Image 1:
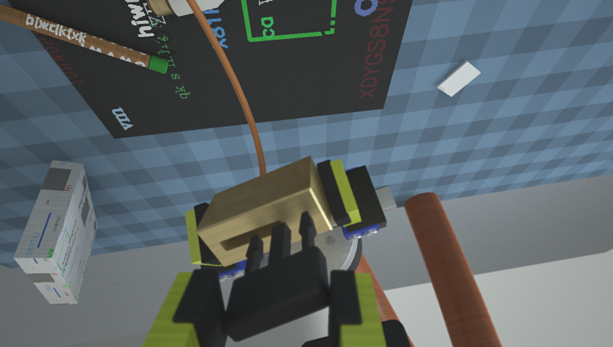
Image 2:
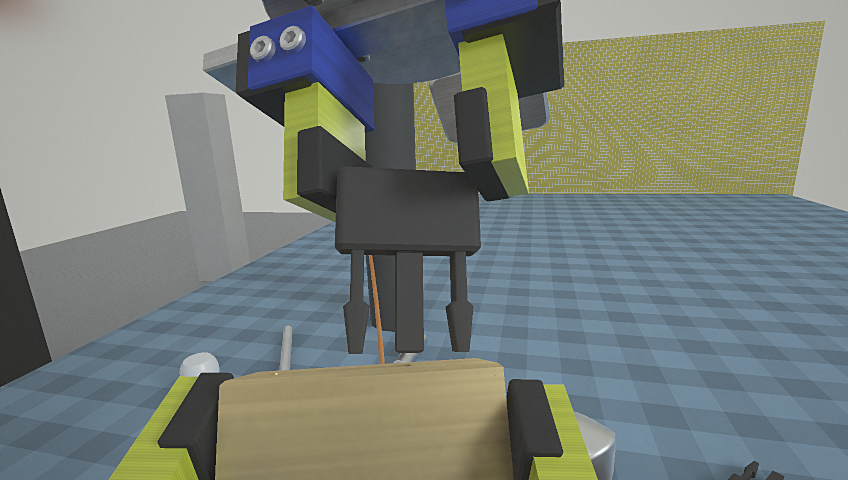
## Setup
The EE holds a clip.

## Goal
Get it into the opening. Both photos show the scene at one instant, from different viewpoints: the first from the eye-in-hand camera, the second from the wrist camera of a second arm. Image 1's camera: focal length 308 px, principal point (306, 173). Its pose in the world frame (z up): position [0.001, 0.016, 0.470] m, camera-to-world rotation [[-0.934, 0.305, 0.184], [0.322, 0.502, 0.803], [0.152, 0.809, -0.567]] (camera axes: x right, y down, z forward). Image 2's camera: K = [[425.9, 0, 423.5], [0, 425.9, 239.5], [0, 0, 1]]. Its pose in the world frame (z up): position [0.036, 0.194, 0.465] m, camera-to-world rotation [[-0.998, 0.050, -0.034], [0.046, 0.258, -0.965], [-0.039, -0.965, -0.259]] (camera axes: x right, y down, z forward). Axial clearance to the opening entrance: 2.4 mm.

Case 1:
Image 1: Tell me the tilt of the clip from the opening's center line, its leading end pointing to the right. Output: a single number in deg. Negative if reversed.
-2
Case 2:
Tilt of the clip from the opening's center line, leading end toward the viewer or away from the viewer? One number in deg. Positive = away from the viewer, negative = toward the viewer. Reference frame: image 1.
+2
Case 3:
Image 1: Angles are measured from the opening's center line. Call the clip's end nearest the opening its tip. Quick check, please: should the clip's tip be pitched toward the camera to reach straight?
Yes
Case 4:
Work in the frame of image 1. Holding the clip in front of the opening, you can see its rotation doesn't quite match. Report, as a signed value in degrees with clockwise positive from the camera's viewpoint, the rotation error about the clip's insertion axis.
-4 degrees
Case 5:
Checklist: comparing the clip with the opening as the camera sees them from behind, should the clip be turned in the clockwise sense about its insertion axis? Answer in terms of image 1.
Yes
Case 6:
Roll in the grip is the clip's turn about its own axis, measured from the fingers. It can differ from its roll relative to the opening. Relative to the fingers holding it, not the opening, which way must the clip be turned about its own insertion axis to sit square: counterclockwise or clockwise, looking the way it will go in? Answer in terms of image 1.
Clockwise
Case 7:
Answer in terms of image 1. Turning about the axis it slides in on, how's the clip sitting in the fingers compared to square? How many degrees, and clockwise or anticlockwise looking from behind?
28 degrees anticlockwise
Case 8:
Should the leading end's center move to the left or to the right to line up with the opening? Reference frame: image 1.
Left
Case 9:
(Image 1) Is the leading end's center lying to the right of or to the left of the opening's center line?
Right
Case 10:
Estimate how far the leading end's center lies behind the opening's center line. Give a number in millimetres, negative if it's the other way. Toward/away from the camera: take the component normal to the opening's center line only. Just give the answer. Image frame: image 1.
-8.4
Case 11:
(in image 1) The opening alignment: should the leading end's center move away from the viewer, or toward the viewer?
Away
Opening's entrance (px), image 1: (252, 236)
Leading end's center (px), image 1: (281, 228)
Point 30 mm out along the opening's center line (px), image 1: (235, 300)
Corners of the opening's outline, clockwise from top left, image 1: (218, 242), (280, 219), (286, 229), (226, 251)
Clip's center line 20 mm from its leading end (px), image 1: (278, 267)
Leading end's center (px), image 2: (409, 352)
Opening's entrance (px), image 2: (341, 369)
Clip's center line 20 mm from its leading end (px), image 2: (408, 256)
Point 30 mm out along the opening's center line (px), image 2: (339, 223)
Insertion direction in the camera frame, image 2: [0.06, 0.97, -0.22]
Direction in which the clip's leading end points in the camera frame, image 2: [0.01, 0.97, -0.23]
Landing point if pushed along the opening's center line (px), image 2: (409, 365)
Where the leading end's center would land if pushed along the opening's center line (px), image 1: (282, 224)
